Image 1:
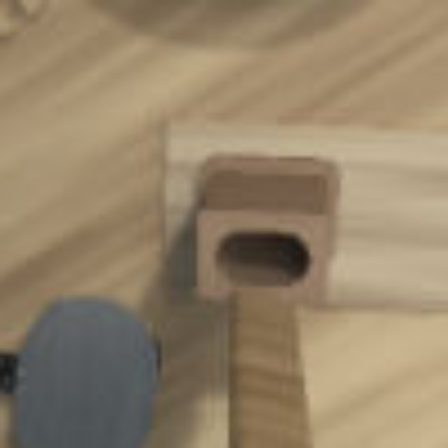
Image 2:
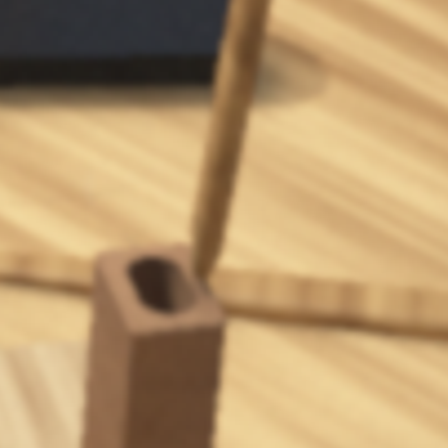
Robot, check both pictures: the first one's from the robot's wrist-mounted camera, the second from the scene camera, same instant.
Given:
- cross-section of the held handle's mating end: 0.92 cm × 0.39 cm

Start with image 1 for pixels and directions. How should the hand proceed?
Swing the held handle's rear end 3° left and 6° up in the image, pivoting on its leading end. Twist it 14° counterclockwise, as seen from its rear end. Shift the held handle 5 mm up in the image. Then guide it straight in.
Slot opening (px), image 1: x=262, y=258
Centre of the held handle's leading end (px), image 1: x=261, y=297
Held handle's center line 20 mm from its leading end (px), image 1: x=264, y=351
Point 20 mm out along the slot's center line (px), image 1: x=259, y=291
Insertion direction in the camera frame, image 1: [0.00, -0.31, 0.95]
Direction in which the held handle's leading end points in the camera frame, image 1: [-0.04, -0.41, 0.91]
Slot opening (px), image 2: x=161, y=285
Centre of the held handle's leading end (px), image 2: x=200, y=268
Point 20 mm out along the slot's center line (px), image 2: x=173, y=148
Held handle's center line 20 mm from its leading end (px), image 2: x=228, y=126
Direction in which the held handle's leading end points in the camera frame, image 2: [-0.19, 0.82, 0.54]
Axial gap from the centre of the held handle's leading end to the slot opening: 2 mm
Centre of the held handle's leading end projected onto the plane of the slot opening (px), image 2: x=199, y=281
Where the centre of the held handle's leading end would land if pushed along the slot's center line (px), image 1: x=261, y=294
